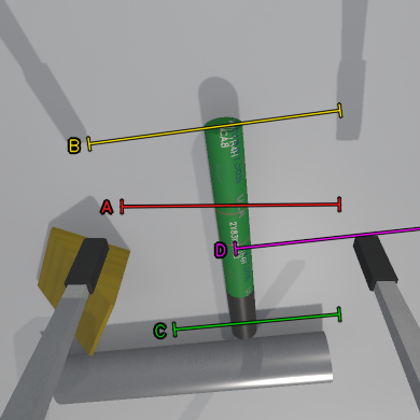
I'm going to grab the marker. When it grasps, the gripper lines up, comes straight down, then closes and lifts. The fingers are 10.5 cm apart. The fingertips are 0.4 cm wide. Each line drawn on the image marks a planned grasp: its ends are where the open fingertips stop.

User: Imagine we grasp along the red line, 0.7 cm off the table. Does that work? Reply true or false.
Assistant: true
